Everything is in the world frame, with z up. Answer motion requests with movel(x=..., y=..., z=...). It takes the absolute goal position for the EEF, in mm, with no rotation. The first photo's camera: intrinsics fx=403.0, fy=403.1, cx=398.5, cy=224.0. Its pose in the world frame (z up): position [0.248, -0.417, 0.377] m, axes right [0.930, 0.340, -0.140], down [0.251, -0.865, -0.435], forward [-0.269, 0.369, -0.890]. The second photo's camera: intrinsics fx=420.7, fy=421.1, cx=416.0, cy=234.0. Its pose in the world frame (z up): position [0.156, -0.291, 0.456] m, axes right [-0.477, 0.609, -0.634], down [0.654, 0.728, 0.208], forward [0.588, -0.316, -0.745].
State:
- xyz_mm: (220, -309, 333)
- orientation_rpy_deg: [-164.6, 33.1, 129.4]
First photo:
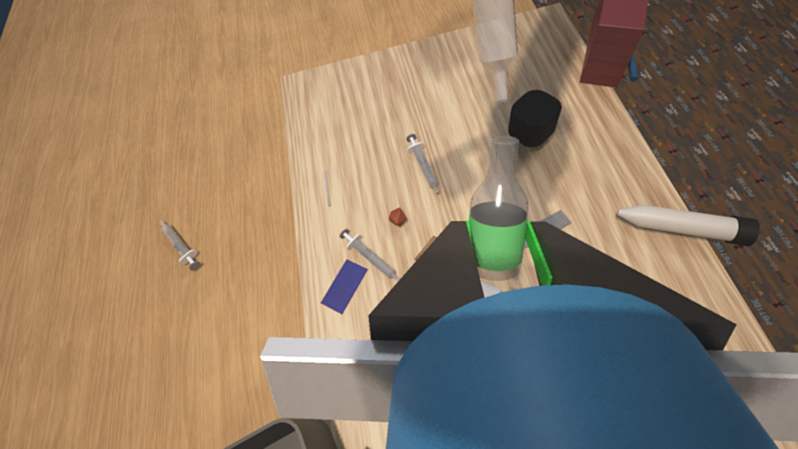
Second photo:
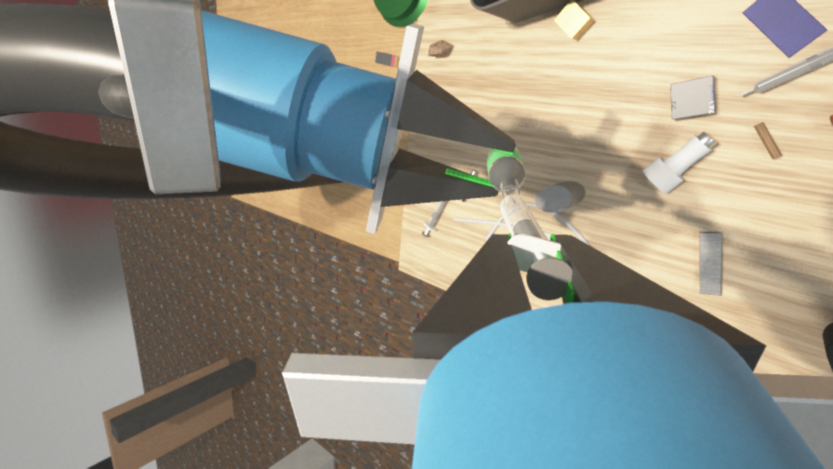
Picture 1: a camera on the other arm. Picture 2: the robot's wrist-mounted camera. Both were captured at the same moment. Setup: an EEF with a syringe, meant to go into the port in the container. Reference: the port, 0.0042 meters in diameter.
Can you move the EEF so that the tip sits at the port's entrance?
movel(x=223, y=-313, z=322)

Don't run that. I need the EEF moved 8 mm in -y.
movel(x=220, y=-317, z=333)
